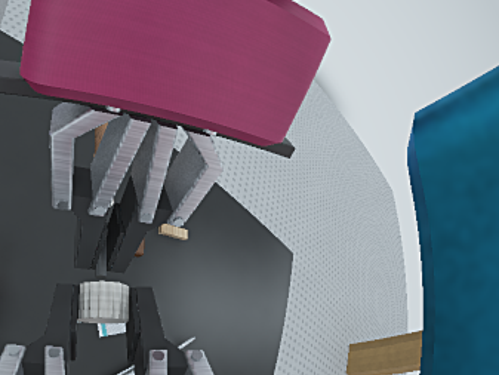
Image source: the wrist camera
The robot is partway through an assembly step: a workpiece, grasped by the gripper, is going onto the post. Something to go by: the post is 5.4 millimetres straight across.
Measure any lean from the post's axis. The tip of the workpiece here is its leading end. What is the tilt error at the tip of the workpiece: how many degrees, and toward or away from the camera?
8° toward the camera

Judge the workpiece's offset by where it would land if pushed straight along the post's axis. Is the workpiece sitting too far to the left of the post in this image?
No

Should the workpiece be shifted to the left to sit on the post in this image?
Yes

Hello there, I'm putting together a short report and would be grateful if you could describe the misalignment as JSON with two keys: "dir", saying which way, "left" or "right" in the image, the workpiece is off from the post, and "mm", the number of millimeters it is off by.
{"dir": "right", "mm": 1.3}
